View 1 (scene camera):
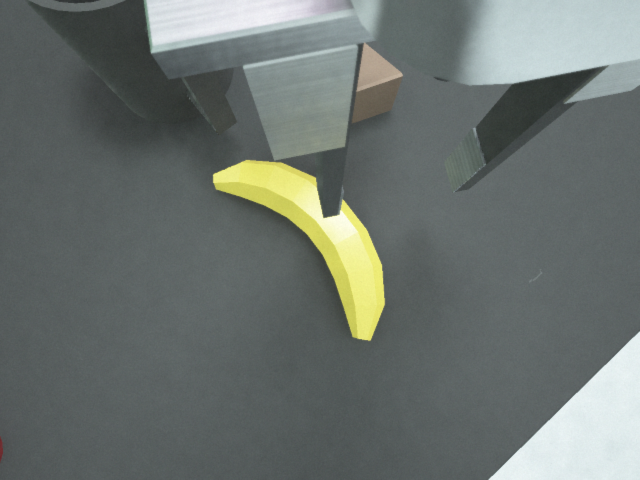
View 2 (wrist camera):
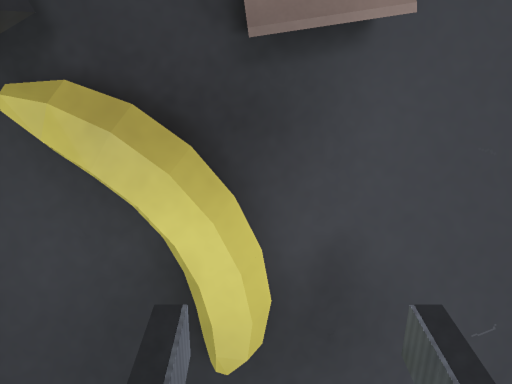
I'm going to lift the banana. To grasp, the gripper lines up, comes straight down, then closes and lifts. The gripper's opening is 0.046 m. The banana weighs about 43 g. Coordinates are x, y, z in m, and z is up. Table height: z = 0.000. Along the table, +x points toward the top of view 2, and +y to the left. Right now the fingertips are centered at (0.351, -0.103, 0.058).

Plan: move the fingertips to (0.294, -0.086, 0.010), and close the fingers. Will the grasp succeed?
No

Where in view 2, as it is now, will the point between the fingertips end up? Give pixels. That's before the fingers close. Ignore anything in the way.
(232, 371)

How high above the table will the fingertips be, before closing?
0.010 m
